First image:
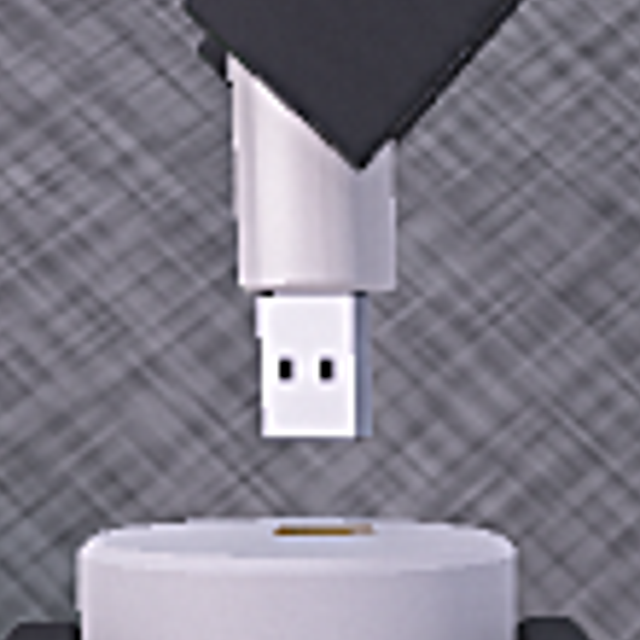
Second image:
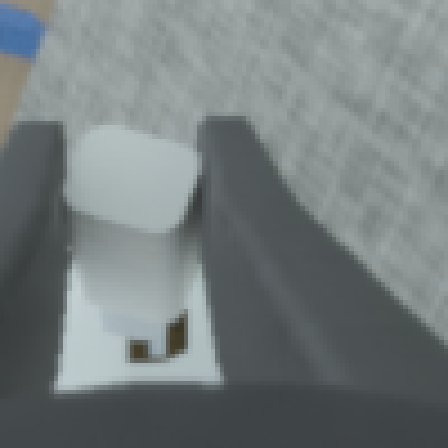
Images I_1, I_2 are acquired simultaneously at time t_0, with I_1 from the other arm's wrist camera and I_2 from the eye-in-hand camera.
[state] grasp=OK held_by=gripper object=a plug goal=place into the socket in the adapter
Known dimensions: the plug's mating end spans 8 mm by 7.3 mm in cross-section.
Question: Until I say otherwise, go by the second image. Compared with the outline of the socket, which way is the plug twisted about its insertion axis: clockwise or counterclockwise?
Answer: It's twisted clockwise.
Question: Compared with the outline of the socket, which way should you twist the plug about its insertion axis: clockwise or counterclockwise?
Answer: Twist it counterclockwise.
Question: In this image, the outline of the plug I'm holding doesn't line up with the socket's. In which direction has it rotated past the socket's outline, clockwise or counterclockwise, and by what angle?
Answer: Clockwise, 21°.
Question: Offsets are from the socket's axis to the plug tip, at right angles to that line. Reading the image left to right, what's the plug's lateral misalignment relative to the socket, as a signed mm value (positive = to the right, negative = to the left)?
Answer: -2 mm
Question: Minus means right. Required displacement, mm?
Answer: -2 mm
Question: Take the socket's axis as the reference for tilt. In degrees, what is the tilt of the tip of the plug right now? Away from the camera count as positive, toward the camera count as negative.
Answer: -2°
